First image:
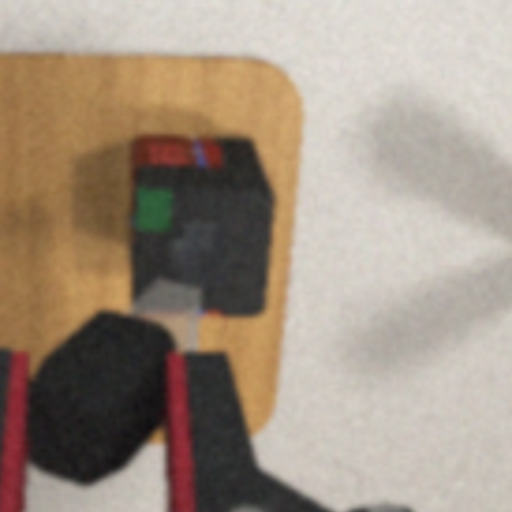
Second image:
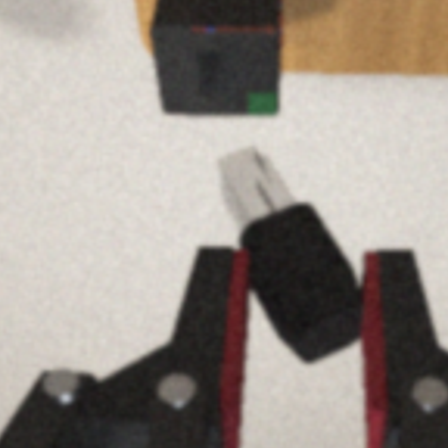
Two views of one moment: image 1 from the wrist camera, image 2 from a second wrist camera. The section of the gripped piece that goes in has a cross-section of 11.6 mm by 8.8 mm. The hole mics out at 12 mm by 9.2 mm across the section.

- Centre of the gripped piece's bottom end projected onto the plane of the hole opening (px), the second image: (245, 76)

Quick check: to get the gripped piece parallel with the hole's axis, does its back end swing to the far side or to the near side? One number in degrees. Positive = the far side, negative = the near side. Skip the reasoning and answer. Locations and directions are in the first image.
+6

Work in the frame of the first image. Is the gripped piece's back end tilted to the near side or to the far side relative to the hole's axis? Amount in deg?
6° to the near side
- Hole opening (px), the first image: (202, 255)
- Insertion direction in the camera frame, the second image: [0.00, -0.73, 0.68]

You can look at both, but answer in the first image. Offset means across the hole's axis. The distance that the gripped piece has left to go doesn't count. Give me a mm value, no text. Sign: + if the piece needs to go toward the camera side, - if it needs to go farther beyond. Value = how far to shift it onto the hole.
-1.4
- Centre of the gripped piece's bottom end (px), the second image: (237, 172)
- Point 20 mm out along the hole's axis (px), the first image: (214, 311)
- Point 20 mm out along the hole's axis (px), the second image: (206, 157)
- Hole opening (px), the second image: (216, 74)
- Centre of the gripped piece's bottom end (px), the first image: (179, 318)
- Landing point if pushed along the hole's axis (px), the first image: (170, 252)
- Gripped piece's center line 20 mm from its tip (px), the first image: (116, 381)

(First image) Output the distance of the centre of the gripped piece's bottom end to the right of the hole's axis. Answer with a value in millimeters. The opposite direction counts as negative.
-5.3

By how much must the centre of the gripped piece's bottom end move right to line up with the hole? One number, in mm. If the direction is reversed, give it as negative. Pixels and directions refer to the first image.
+5.3
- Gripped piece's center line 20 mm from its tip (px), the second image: (289, 261)

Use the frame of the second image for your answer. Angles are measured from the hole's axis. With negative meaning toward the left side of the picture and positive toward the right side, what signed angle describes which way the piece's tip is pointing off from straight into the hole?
-28°
